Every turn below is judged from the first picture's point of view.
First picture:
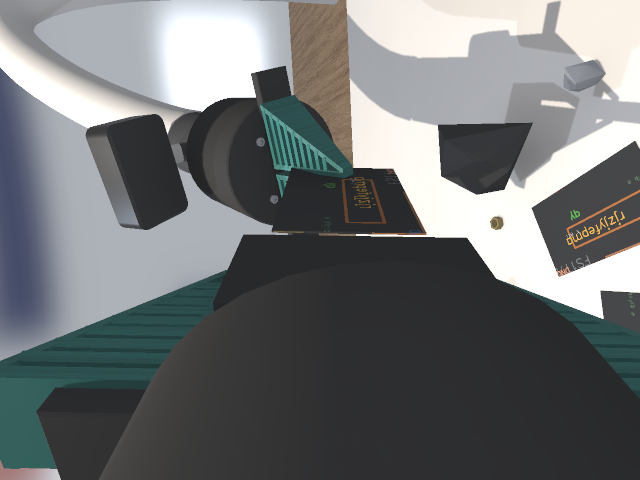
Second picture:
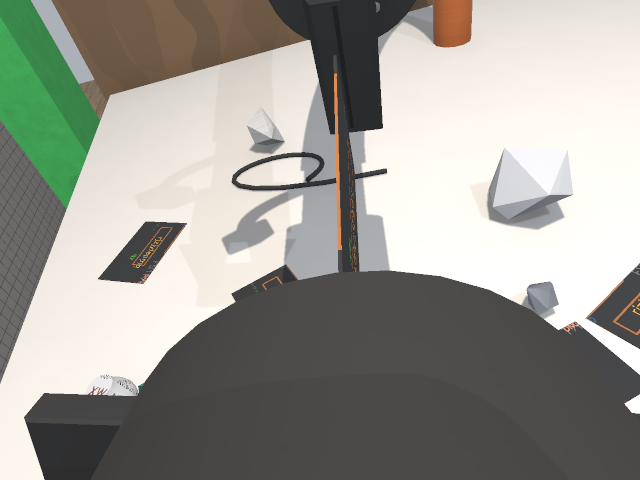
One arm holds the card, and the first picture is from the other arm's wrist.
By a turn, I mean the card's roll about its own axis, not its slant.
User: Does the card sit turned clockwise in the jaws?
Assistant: Yes
